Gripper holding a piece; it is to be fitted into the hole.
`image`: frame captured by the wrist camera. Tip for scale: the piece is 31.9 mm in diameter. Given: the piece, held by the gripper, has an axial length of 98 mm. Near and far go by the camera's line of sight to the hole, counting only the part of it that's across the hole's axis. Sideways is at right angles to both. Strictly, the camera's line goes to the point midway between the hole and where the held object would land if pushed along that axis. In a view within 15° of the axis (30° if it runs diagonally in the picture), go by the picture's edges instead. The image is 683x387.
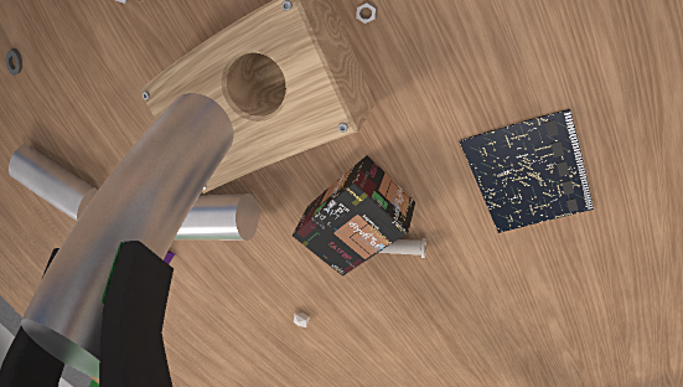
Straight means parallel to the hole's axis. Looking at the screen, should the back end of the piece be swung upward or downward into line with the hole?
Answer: upward
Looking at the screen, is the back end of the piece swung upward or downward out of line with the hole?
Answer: downward
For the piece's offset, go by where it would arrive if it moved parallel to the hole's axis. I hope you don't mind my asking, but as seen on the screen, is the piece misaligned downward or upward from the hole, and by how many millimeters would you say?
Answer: Upward, 1.8 mm
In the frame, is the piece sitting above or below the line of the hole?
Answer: Above
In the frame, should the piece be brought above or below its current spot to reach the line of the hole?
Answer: Below
